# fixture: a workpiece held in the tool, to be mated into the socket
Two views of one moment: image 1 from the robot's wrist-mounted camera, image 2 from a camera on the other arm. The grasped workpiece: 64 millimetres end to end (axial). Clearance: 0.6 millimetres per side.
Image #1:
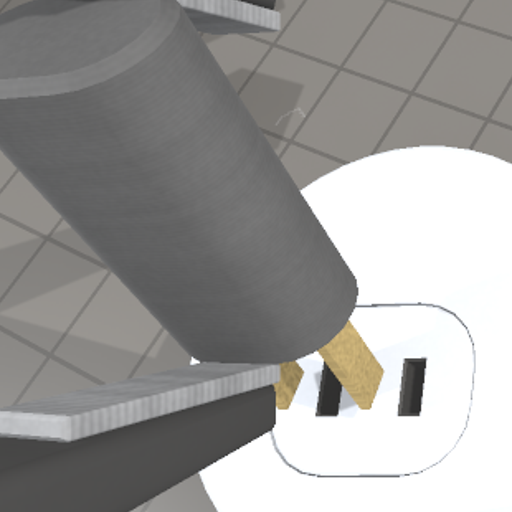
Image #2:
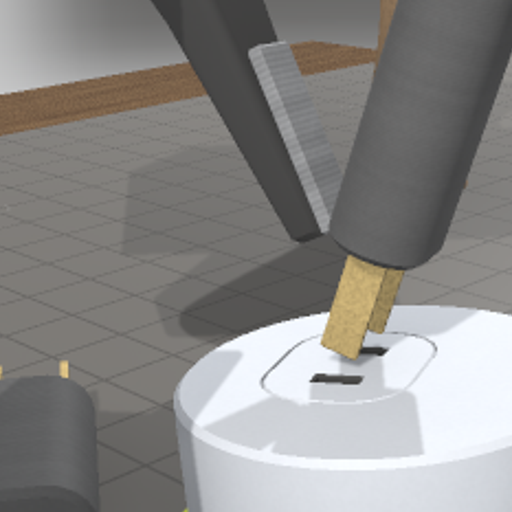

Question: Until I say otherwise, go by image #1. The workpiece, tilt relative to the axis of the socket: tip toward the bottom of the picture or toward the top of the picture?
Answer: Down

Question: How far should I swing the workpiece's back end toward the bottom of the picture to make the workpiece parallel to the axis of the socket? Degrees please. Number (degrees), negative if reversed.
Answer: 19.9

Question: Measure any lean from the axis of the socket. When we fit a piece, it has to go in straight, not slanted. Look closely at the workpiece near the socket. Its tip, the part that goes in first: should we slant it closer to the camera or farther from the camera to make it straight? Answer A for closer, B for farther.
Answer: B

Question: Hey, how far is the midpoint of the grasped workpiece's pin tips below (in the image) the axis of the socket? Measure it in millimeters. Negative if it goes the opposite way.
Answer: 2.5

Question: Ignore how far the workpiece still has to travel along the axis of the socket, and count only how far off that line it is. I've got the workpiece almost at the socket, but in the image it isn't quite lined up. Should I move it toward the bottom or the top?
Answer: top

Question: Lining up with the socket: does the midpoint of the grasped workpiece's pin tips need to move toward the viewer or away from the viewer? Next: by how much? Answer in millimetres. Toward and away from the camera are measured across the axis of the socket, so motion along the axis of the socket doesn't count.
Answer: 3.8 mm toward

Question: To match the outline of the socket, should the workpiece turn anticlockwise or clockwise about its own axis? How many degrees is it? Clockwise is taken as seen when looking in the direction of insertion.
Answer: 1.1° anticlockwise
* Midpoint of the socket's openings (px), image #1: x=371, y=387
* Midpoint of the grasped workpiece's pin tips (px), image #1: x=333, y=391
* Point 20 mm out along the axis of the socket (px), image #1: x=298, y=356
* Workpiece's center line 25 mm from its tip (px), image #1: x=249, y=282
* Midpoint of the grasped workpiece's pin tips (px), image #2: x=352, y=339
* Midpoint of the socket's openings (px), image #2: x=350, y=364
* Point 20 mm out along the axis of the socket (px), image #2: x=341, y=245
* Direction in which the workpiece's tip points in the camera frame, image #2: [-0.27, 0.83, 0.48]
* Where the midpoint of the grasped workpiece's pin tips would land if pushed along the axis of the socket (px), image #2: x=353, y=354
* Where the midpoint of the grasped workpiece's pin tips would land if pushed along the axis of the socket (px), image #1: x=342, y=395

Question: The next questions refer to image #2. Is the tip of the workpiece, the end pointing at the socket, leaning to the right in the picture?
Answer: No

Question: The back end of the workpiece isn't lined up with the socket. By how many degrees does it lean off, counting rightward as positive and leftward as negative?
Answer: +20.4°
